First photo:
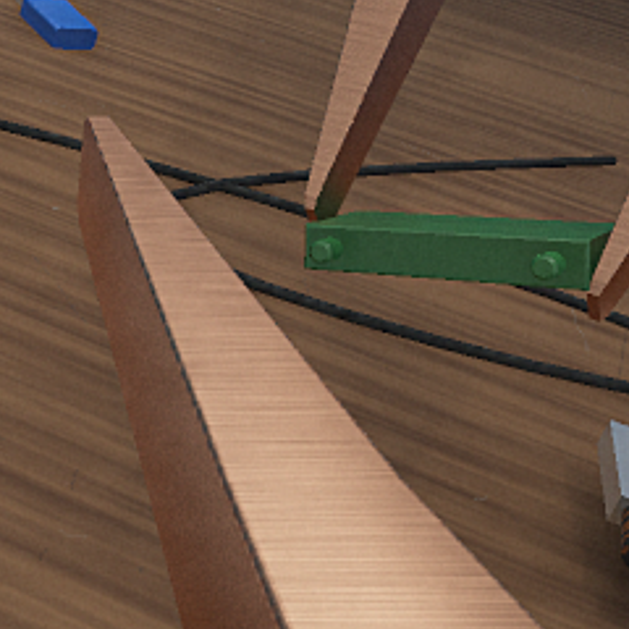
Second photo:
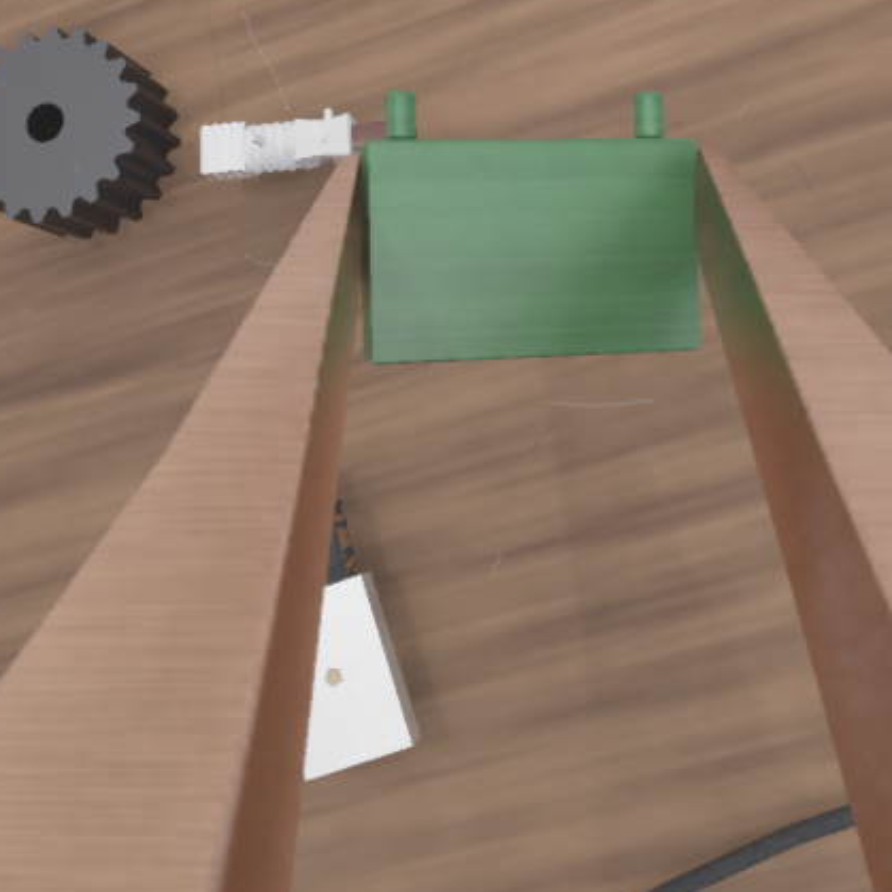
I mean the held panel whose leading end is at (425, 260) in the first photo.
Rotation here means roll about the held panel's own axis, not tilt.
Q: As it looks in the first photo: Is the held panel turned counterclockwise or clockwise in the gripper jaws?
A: Counterclockwise
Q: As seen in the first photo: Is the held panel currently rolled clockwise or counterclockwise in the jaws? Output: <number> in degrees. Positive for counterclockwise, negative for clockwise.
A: 14
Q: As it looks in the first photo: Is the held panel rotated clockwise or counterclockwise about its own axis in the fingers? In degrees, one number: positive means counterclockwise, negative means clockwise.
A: 14
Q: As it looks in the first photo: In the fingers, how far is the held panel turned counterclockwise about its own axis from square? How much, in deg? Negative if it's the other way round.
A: 14
